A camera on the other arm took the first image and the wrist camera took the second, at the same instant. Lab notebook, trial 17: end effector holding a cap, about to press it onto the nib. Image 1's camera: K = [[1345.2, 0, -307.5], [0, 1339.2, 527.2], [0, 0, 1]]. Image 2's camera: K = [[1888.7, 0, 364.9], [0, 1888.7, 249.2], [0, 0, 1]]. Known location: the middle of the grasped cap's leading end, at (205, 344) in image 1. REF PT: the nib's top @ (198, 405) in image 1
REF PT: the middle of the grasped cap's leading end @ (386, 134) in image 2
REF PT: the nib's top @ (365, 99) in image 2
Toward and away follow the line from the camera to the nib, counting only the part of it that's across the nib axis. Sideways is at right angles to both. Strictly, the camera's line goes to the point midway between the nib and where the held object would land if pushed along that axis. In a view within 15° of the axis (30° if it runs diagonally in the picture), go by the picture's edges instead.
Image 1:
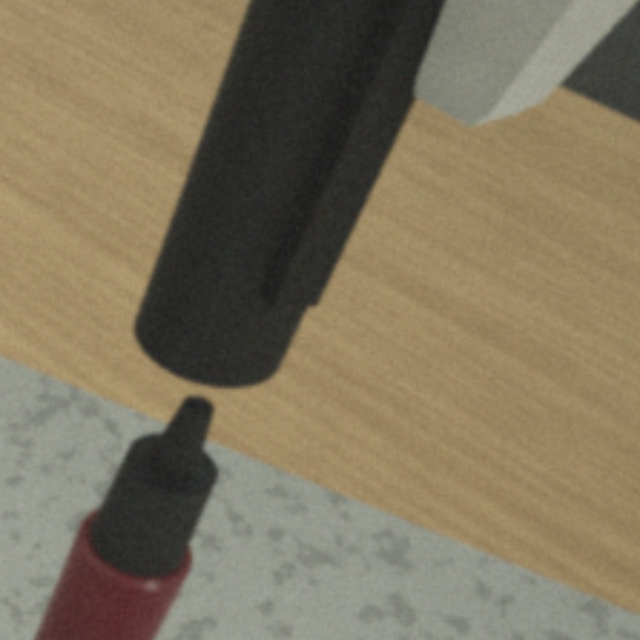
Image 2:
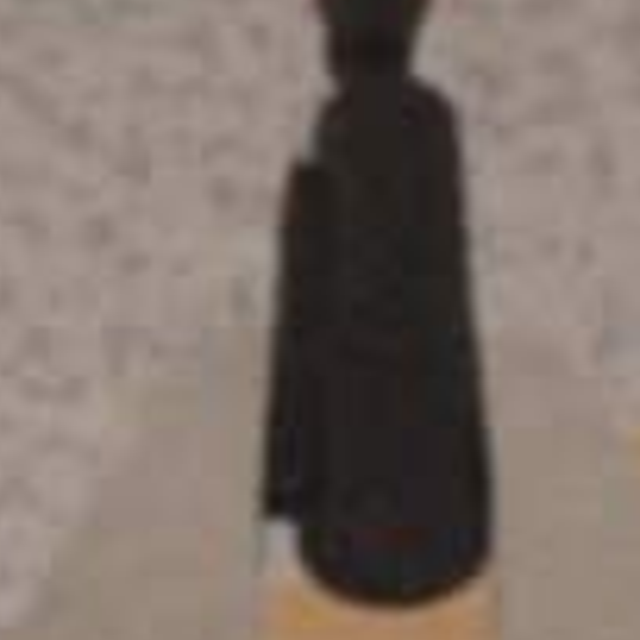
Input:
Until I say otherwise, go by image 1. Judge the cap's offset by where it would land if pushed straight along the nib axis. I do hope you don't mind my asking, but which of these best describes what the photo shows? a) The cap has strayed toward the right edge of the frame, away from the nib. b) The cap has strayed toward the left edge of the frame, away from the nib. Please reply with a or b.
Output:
b

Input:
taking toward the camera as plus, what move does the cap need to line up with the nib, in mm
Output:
+1.2 mm

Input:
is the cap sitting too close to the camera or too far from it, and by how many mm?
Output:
too far from the camera, 1.2 mm

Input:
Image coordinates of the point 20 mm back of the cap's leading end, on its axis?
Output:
(286, 148)

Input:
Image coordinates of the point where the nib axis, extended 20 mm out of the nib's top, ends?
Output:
(279, 227)

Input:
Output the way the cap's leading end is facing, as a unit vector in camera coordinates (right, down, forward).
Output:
[-0.06, 0.70, 0.71]

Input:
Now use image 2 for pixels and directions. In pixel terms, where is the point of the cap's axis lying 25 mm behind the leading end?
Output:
(389, 306)

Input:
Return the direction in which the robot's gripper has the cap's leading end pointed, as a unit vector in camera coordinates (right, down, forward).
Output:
[0.00, -0.59, 0.81]

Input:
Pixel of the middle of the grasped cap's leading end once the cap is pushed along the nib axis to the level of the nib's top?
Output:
(388, 101)

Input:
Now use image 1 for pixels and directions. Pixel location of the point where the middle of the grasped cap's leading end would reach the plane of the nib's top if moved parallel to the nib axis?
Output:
(185, 391)
